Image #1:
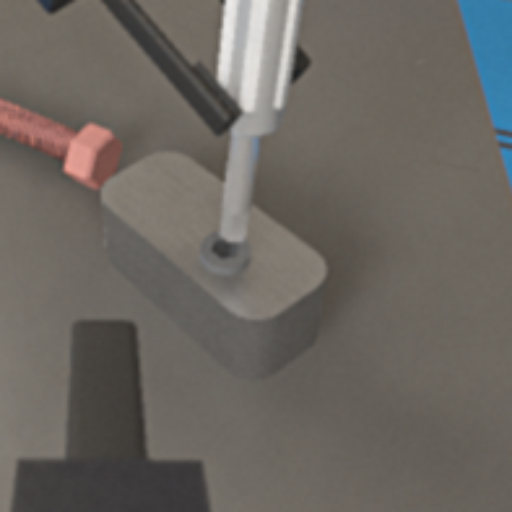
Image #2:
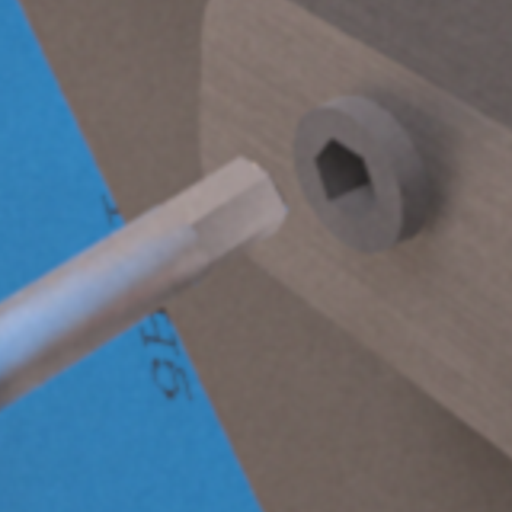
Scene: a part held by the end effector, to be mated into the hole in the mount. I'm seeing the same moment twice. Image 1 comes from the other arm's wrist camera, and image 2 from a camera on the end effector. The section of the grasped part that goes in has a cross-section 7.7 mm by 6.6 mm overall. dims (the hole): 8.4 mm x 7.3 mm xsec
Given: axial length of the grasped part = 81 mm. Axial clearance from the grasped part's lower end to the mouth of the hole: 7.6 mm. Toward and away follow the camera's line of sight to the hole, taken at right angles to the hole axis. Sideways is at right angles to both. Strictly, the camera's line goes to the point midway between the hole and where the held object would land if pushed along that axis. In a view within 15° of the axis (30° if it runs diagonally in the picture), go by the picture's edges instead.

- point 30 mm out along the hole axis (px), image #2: (85, 295)

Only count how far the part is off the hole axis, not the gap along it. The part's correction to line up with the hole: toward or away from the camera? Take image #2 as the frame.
Toward

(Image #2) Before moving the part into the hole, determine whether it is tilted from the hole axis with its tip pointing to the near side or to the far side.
near side

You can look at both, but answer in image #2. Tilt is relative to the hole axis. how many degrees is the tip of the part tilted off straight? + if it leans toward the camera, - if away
+4°

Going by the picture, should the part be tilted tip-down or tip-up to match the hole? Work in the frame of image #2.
tip-down

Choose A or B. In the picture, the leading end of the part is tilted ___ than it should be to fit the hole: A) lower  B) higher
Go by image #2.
B
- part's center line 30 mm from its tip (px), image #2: (4, 354)

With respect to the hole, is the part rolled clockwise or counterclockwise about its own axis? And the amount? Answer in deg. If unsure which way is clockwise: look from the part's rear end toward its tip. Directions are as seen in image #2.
counterclockwise, 2°
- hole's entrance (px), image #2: (345, 180)
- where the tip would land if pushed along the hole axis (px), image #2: (323, 164)
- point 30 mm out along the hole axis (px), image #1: (227, 169)
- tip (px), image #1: (233, 235)

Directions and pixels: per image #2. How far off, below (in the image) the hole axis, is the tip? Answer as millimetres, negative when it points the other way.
-2.1

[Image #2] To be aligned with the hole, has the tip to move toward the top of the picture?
no
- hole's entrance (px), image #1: (225, 248)
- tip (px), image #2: (262, 191)
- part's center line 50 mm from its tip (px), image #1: (254, 76)
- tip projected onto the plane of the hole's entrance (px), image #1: (232, 254)
